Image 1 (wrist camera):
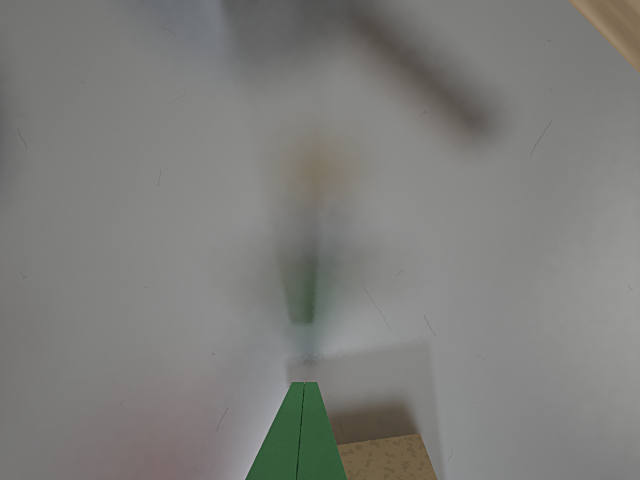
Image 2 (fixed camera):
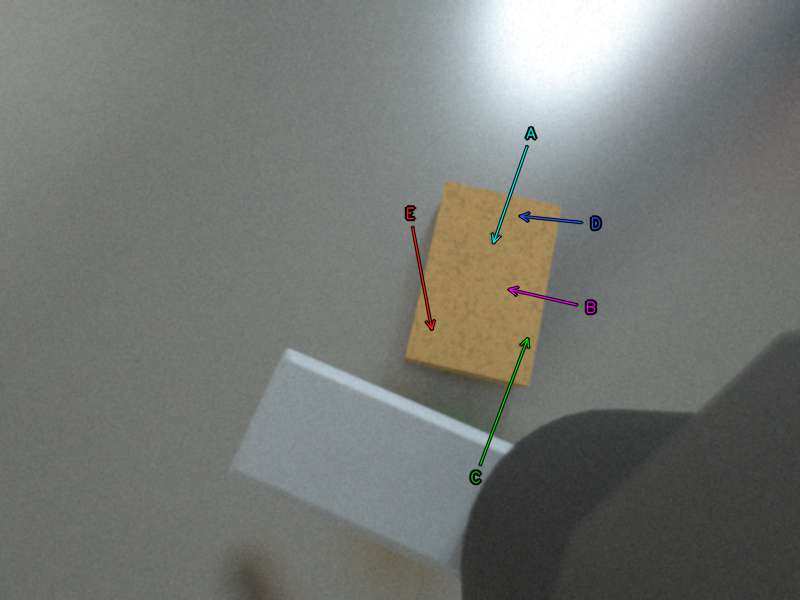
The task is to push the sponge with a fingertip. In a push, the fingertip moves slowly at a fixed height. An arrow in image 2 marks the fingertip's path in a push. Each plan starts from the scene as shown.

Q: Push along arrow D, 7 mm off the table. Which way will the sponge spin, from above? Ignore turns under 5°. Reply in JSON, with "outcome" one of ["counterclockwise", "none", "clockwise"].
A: {"outcome": "counterclockwise"}

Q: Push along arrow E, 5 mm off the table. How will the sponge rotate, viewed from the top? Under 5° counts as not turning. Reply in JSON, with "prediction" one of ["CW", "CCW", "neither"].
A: {"prediction": "CCW"}

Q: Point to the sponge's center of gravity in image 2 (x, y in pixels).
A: (481, 285)
